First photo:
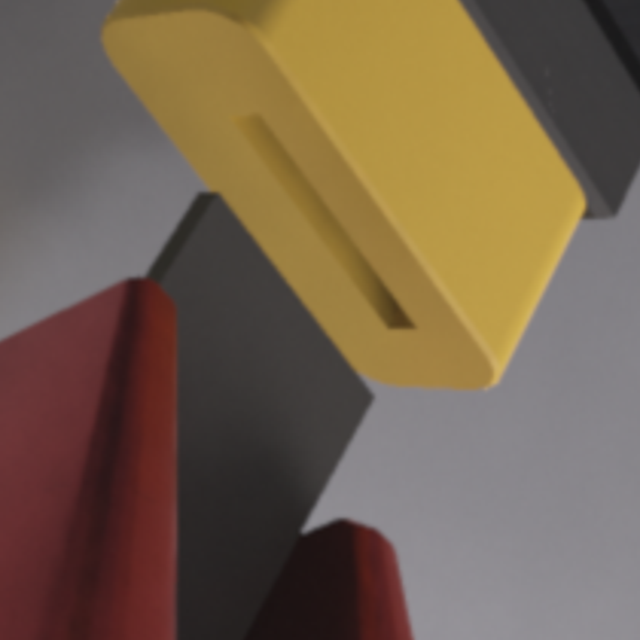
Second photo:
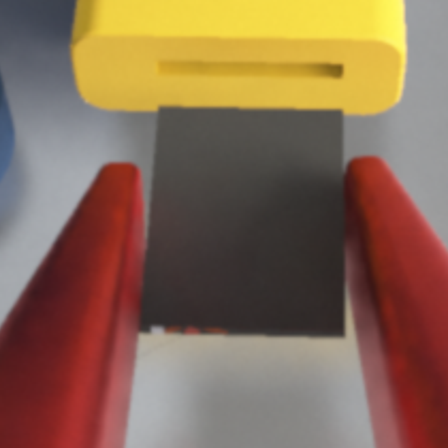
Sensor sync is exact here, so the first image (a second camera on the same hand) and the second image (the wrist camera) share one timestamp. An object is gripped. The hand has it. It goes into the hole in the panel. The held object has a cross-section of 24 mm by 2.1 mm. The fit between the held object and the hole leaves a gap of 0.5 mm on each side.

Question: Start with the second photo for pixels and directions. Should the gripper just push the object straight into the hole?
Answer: Yes. It's lined up and straight, so push it straight in.
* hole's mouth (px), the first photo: [326, 225]
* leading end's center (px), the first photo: [290, 295]
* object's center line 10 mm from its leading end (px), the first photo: [231, 396]
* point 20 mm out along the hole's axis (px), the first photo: [210, 424]
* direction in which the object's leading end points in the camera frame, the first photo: [0.49, -0.70, 0.52]
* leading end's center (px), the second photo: [250, 111]
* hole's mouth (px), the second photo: [249, 69]
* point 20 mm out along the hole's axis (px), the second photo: [244, 194]
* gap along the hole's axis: 7.0 mm
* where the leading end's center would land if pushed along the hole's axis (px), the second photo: [252, 69]
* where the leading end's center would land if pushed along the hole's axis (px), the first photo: [329, 229]
